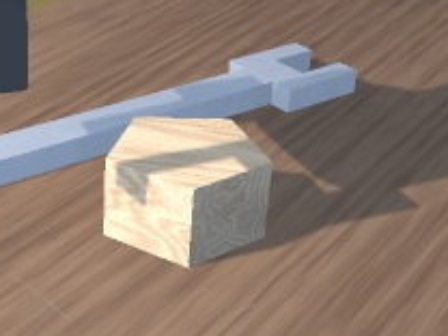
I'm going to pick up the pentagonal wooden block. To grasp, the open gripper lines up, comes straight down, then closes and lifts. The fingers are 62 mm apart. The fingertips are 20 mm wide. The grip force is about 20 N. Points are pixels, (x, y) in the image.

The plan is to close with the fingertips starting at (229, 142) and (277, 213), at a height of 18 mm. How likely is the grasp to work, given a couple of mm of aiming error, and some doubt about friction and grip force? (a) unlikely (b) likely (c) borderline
b
